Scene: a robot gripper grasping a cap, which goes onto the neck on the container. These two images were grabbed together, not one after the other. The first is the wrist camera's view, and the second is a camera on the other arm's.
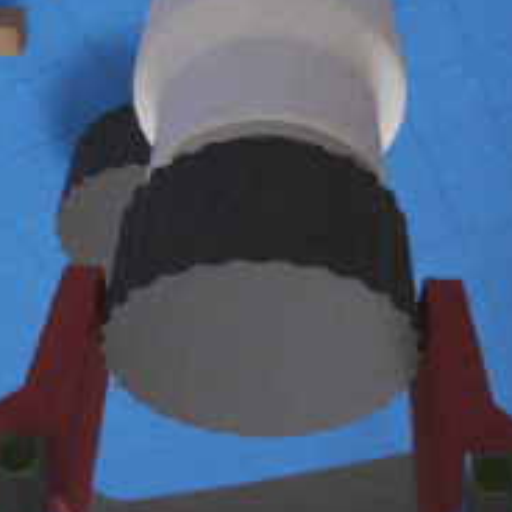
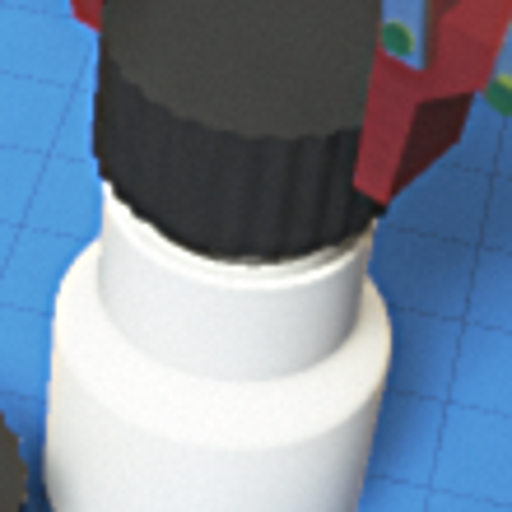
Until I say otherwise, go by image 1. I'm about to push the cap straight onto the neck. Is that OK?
Yes. It's lined up and straight, so slide it straight on.
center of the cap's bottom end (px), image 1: (264, 245)
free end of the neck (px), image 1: (265, 210)
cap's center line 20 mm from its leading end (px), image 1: (260, 358)
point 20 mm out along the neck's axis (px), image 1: (262, 315)
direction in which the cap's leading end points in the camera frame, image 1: [0.06, -0.71, 0.70]
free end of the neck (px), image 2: (242, 187)
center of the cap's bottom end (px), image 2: (247, 148)
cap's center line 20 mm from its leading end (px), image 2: (264, 34)
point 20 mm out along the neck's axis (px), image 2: (258, 76)
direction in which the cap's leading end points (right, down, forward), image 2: [-0.05, 0.69, 0.73]
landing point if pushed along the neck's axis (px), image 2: (242, 187)
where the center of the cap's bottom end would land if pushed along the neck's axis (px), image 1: (265, 210)
